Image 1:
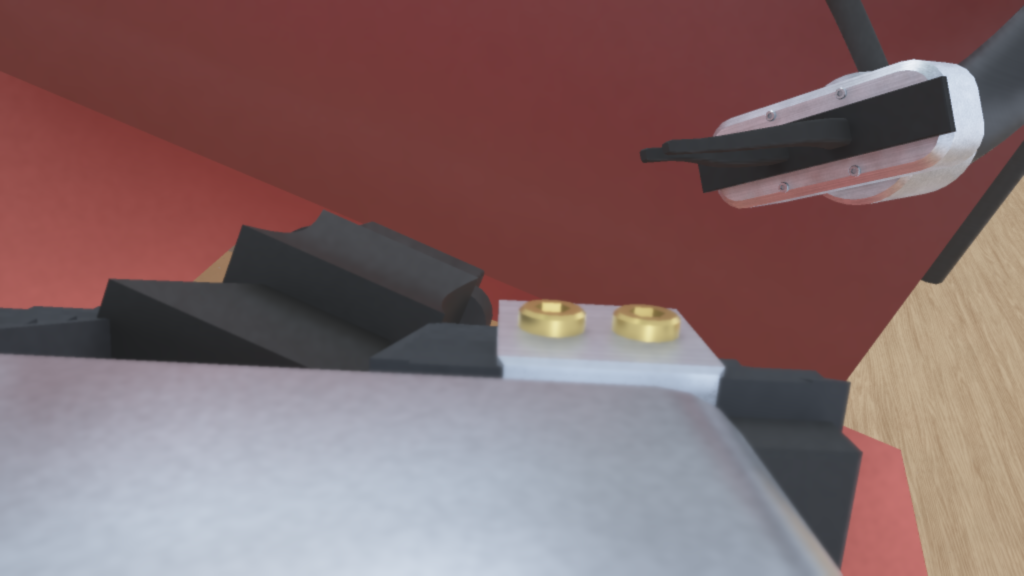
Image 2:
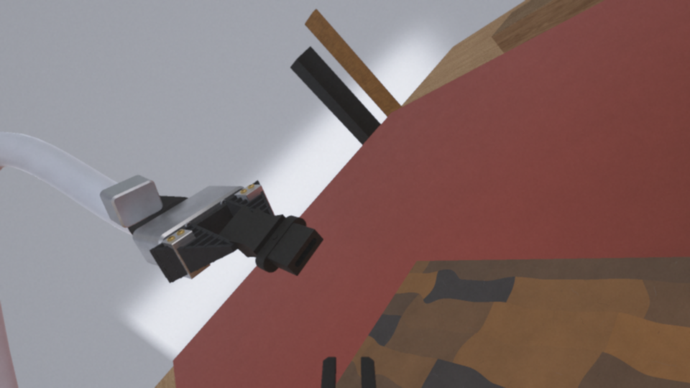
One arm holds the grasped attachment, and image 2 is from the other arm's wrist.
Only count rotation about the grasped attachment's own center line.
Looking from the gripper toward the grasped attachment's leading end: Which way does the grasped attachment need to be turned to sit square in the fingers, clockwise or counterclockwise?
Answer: counterclockwise

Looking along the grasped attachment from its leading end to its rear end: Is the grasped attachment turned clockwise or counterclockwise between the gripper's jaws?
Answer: counterclockwise

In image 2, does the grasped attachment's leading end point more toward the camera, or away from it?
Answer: toward
